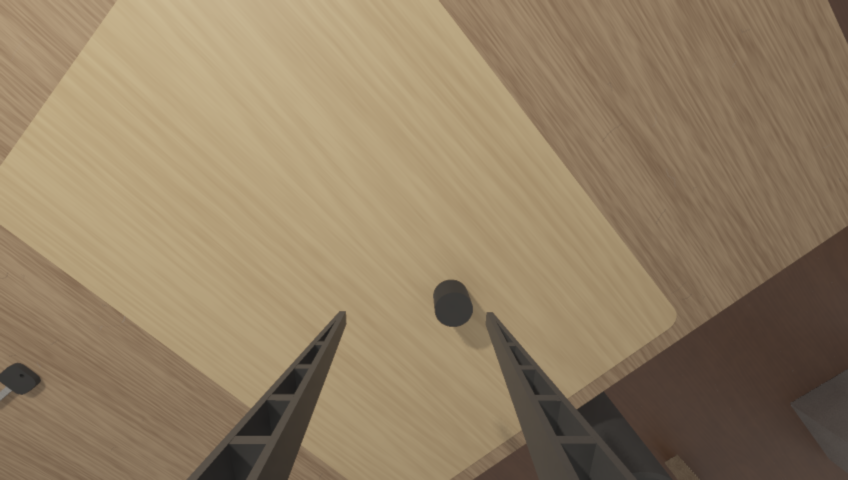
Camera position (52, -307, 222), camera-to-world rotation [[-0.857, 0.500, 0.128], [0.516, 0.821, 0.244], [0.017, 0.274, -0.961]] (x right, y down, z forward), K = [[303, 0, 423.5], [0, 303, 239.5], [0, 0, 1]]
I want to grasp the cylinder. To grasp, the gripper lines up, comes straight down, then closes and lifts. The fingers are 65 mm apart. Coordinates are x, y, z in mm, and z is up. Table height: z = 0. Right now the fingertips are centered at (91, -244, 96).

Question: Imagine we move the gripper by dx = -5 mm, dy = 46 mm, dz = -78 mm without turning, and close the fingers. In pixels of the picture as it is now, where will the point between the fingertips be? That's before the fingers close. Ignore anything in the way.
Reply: (455, 306)

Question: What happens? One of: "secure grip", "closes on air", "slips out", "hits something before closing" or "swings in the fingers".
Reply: secure grip
